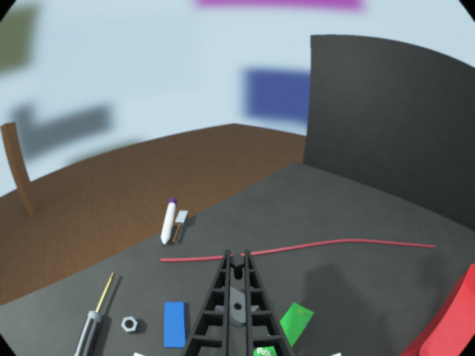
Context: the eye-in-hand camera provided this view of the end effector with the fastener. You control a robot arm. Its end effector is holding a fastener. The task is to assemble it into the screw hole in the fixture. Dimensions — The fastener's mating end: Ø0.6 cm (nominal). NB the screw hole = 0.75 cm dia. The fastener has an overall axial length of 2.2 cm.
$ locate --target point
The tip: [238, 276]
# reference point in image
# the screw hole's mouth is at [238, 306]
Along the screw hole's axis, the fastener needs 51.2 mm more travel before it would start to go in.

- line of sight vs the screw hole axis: 22°
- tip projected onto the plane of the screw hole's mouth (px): [238, 303]
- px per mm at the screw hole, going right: 1.1
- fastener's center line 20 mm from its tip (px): [237, 261]
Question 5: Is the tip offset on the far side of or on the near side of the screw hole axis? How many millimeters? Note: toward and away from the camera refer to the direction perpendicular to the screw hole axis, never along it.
far side, 2.7 mm
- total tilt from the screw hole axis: 2°
